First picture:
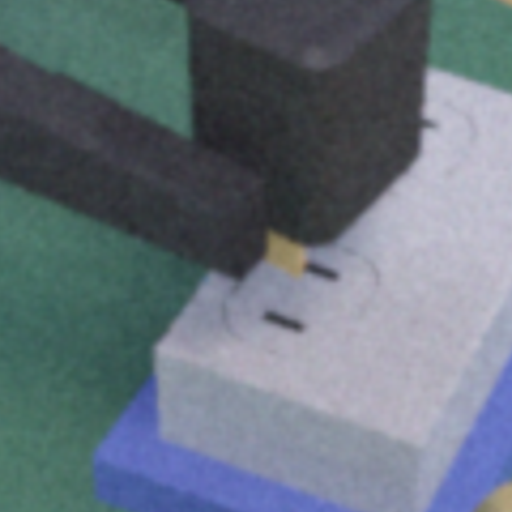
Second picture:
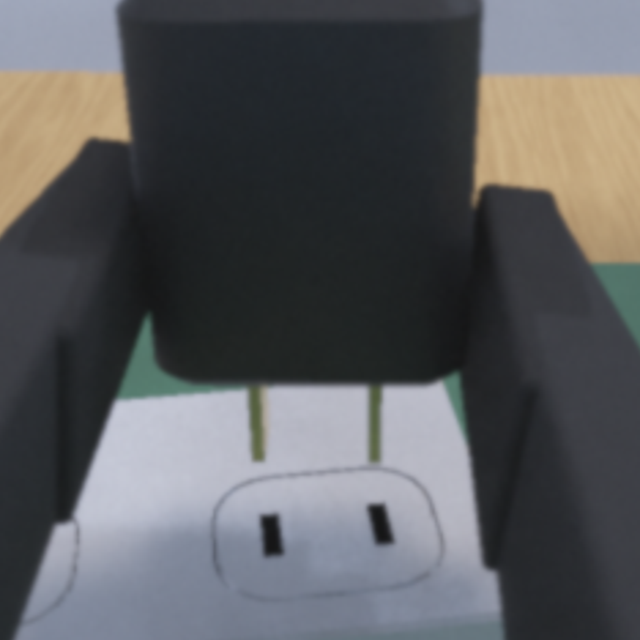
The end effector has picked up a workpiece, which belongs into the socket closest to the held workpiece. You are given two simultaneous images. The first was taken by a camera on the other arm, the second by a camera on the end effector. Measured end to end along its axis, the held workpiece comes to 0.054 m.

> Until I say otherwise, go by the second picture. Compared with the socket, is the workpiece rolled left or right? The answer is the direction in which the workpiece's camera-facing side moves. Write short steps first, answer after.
Across its bottom, its midline runs from (254, 446) to (381, 447)
Matched to the socket, that would run from (254, 453) to (380, 441)
So it's rolled about 9° left
Answer: Left
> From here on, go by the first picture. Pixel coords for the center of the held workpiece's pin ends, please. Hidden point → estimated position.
(308, 245)
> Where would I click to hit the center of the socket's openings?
(301, 296)
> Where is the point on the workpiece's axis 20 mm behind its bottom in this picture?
(309, 153)
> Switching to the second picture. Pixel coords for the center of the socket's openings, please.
(326, 529)
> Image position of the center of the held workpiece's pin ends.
(318, 447)
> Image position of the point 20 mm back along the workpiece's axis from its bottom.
(313, 292)
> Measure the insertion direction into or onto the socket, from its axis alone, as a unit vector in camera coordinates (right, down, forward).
[0.01, 0.88, 0.47]
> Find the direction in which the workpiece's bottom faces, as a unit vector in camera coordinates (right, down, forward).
[0.02, 0.88, 0.47]
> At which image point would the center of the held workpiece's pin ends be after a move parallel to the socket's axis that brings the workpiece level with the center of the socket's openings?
(320, 525)
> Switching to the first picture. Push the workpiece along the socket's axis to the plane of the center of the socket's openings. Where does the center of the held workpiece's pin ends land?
(307, 294)
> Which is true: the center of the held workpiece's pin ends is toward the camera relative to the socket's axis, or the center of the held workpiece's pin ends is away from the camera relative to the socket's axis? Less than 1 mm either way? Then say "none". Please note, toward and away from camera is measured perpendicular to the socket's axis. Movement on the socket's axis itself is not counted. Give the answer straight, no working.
none
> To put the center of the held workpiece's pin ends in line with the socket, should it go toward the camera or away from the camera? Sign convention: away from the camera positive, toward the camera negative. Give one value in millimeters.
-0.3
